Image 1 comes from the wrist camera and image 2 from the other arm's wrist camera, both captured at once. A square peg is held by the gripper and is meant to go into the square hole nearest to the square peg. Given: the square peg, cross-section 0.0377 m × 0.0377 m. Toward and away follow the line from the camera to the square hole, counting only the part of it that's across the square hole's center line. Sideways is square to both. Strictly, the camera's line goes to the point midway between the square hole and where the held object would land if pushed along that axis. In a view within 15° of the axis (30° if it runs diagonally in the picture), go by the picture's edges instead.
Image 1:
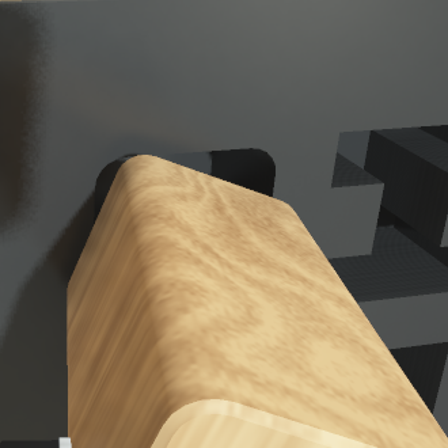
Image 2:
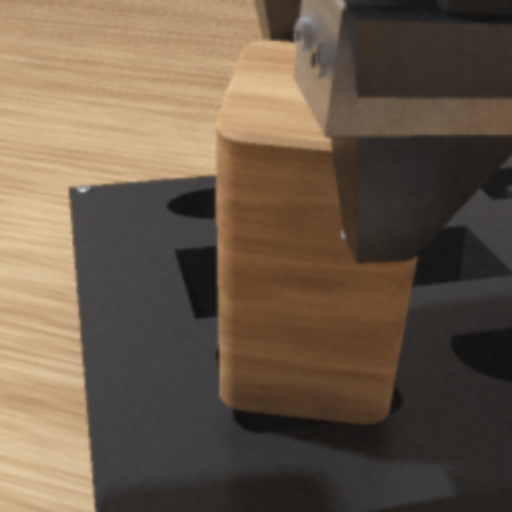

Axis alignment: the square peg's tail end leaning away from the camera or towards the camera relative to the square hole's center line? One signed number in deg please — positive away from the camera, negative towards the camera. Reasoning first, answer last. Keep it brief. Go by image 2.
If it were straight, the square peg would be seen about 57° from end-on
It's seen about 46° from end-on
Its tail end leans 57 - 46 = 11° towards the camera, so its leading end points away from the camera
Final answer: -11
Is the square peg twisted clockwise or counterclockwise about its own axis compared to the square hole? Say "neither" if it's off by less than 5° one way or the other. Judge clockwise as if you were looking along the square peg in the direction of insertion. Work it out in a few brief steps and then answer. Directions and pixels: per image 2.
Across its leading end, its midline runs from (234, 351) to (386, 368)
Matched to the square hole, that would run from (234, 370) to (382, 350)
So it's rolled about 20° clockwise
Final answer: clockwise
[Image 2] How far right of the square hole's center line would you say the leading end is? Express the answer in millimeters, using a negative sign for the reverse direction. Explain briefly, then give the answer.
Leading end at (310, 360), square hole at (305, 376)
Gap along the axis ≈ 6.7 mm
Pushed straight in, it lands at (310, 383)
Its miss has a component of 4.2 px right
Scale that way ≈ 4.19 px/mm
Offset = 4.2 / 4.19 = 1.0 mm
Final answer: 1.0
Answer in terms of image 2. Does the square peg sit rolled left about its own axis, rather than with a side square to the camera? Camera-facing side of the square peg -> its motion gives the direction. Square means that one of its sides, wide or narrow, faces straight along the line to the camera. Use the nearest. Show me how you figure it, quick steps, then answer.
Across its leading end, its midline runs from (234, 351) to (386, 368)
Square to the camera, that would run from (233, 353) to (386, 366)
So it's rolled about 2° left
Final answer: yes
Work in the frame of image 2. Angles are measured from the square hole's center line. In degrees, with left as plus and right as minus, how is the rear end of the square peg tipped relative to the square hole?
-3°
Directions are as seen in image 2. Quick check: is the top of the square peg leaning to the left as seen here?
No.
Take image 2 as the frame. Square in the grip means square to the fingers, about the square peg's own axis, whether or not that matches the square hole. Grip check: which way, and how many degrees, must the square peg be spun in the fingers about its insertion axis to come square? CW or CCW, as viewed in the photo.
CCW 20°
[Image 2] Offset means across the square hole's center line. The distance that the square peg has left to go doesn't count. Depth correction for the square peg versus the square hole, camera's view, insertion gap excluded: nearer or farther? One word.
farther
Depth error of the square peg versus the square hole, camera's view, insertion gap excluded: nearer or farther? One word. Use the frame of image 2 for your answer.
nearer
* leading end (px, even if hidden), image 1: (178, 255)
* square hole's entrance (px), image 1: (182, 237)
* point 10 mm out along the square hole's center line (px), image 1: (200, 262)
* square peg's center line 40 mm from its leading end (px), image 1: (219, 393)
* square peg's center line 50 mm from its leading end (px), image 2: (325, 177)
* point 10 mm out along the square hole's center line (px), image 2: (306, 340)
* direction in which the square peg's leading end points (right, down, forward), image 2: [-0.07, 0.72, 0.69]
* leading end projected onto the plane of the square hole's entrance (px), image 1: (167, 239)
